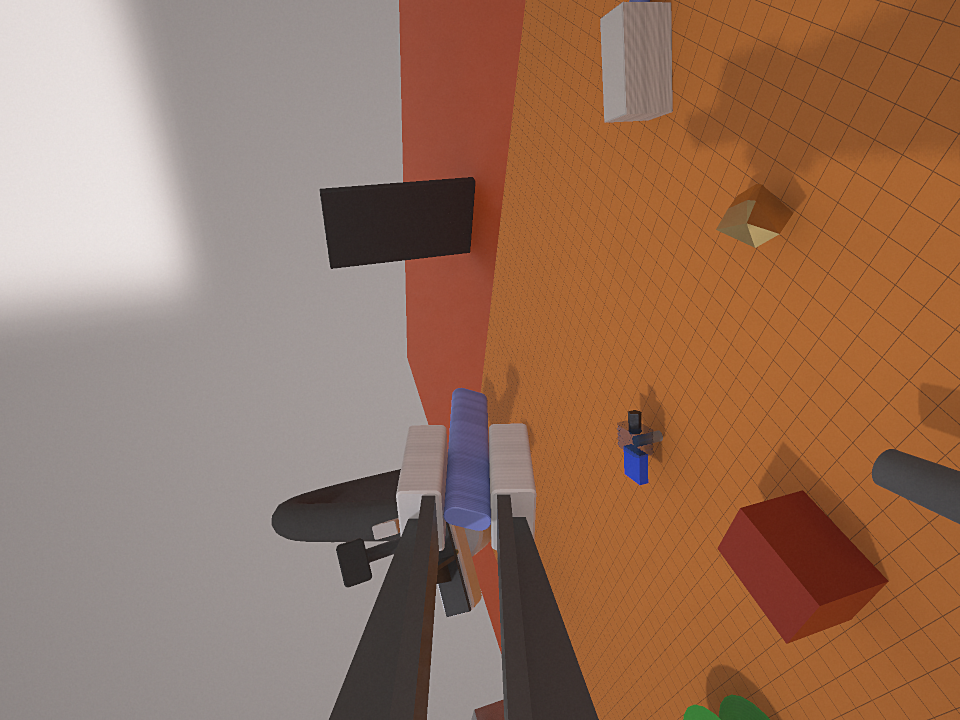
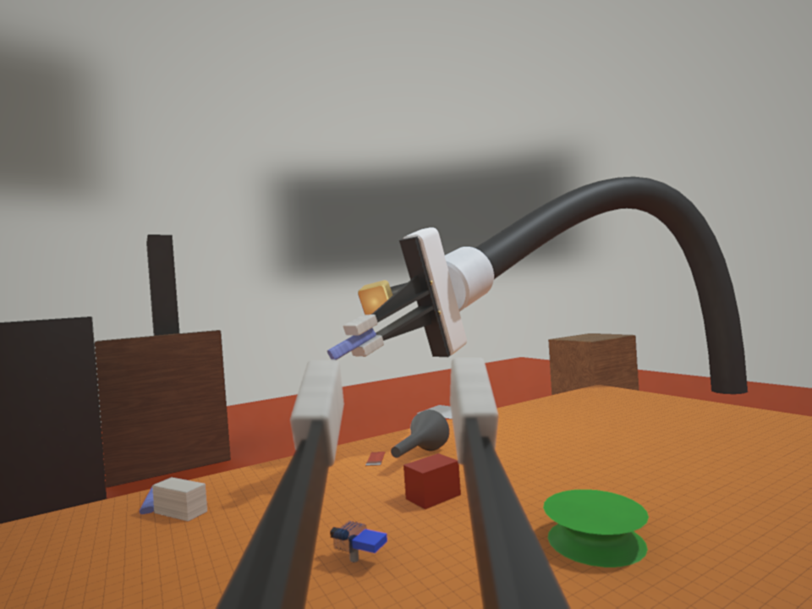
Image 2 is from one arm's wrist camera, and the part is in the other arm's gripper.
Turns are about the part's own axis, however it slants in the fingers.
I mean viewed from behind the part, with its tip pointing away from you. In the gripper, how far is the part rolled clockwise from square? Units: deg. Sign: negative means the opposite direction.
19
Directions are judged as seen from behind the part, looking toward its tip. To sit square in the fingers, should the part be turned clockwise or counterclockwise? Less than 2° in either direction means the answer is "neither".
Counterclockwise
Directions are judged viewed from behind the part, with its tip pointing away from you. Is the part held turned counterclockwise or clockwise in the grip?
Clockwise
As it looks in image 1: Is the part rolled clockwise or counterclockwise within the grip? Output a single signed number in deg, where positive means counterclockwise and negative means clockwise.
-19
